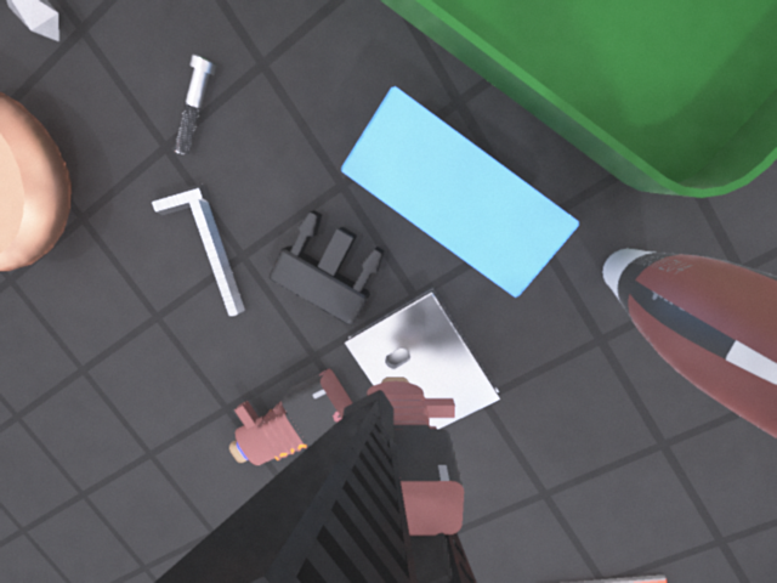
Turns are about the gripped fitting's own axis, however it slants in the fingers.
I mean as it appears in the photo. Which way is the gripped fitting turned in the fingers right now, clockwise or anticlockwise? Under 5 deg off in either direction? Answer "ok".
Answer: Clockwise
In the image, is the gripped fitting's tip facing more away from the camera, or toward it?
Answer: Away
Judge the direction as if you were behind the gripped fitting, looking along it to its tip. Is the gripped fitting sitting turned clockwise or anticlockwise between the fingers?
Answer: Clockwise
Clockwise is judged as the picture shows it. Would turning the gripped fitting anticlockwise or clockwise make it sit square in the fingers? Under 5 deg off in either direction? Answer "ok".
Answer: Anticlockwise
